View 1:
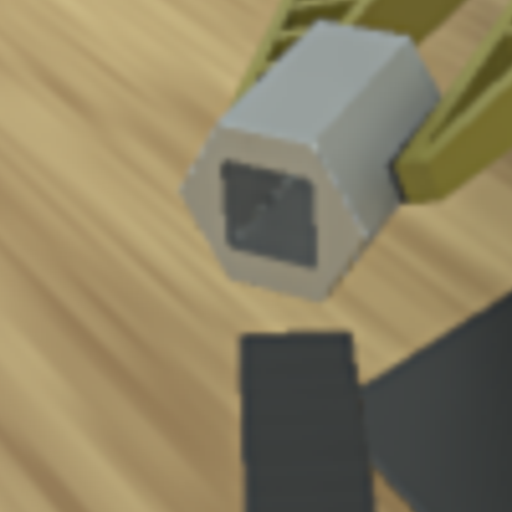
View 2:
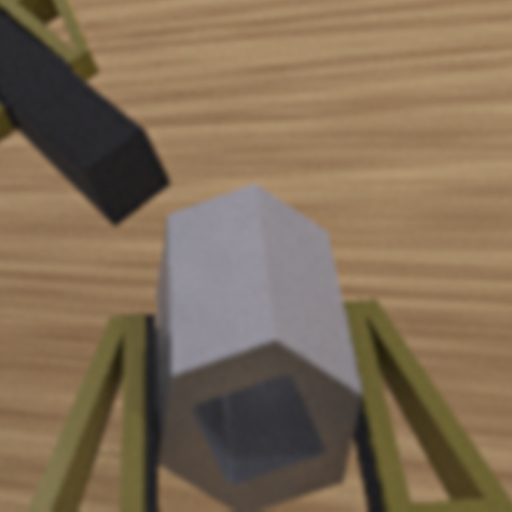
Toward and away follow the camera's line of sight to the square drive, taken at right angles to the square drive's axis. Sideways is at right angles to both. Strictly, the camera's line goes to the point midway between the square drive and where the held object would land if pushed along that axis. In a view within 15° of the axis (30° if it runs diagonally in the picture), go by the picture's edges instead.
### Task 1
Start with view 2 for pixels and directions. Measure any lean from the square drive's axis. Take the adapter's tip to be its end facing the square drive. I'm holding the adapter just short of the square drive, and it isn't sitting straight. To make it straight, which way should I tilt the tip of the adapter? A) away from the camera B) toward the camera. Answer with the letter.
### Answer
B

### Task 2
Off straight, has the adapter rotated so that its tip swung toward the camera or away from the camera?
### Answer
Away from the camera

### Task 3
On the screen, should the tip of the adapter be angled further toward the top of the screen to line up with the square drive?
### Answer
No

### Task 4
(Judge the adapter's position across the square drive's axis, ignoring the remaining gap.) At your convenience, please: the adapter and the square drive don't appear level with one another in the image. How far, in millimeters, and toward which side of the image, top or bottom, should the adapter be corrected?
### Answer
Toward the bottom, 1.4 mm
